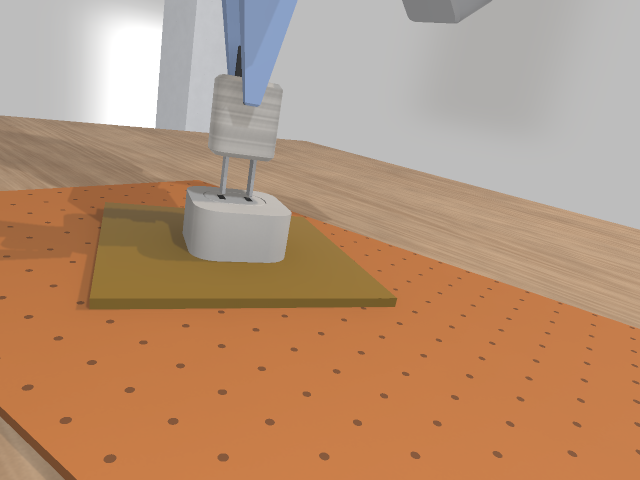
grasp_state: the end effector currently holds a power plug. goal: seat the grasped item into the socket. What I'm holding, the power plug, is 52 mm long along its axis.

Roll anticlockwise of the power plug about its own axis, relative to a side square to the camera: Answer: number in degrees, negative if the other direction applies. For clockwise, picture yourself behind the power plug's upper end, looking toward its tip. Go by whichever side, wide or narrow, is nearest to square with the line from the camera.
13
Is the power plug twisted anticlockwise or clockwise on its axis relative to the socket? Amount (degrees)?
0°
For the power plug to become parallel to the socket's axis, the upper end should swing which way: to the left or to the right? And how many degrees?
0°
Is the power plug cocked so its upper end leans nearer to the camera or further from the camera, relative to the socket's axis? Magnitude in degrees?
2° further
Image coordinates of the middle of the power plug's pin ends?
(235, 194)
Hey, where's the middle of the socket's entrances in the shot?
(235, 198)
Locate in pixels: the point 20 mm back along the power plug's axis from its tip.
(240, 151)
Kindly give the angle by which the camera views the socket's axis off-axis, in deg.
77
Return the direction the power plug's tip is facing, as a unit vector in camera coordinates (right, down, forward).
[-0.16, 0.95, 0.25]
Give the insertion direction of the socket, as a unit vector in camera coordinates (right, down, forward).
[-0.18, 0.94, 0.28]
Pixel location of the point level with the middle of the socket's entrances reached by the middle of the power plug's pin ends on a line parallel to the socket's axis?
(235, 198)
